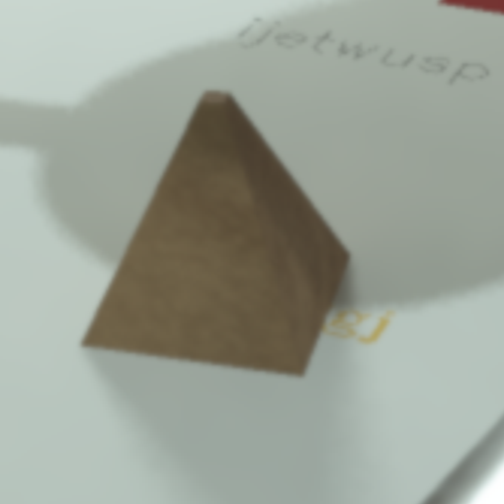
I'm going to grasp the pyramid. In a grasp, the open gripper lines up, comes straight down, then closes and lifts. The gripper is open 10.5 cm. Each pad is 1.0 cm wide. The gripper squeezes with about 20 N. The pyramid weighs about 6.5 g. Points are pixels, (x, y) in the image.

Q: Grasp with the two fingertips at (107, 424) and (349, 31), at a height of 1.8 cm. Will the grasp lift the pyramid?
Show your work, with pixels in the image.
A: Way in: clear.
The fingers overlap it by 1.3 cm from their tips.
Width at the pads: 1.4 cm
Once gripped, the pads press on it about 25° from head-on.
Weight: about 6.5 g
Center of mass: (218, 244), 0.4 cm horizontally from the middle of where it's gripped
The pads can hold that.
Answer: Yes
